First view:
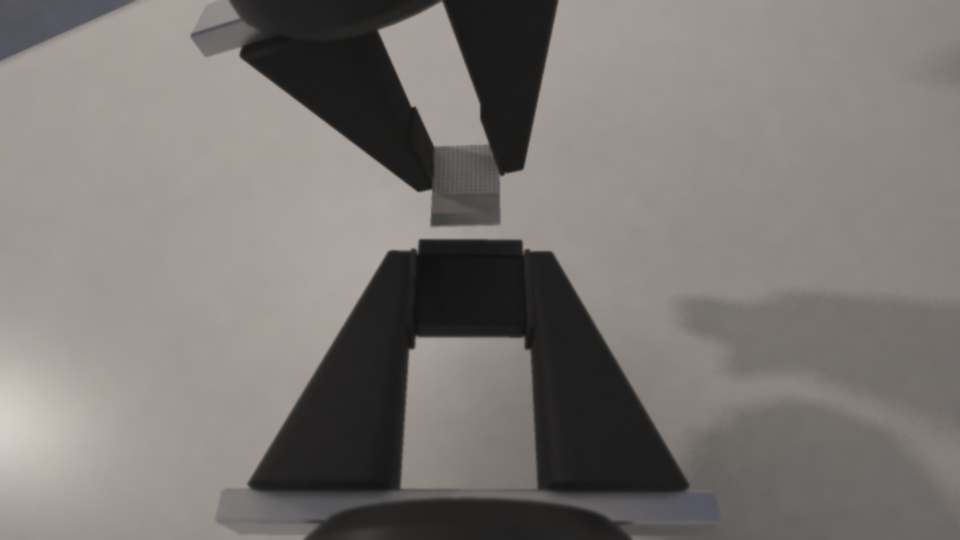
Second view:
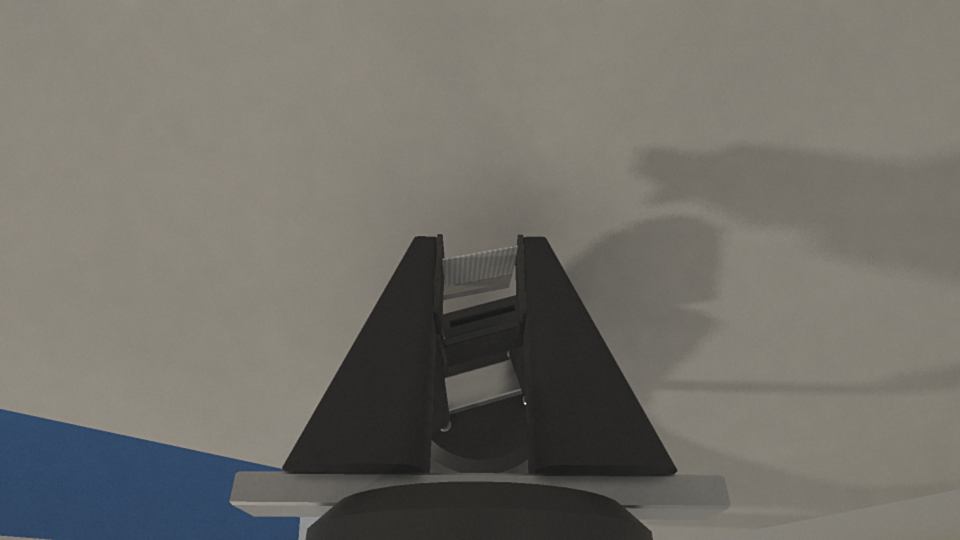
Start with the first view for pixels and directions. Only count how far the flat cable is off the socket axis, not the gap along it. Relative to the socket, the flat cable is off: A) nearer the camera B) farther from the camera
B

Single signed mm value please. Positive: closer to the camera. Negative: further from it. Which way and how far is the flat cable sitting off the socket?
-3

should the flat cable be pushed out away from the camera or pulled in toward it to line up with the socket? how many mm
pulled in toward the camera, 3 mm

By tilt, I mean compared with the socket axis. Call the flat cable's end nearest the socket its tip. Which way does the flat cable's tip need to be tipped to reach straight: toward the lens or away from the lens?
Toward the lens, by 7°.

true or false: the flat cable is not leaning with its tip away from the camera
false

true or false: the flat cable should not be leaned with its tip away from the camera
true

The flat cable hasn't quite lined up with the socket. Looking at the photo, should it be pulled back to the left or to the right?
It should be pulled back to the right.

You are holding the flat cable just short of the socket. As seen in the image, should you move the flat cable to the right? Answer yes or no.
Yes
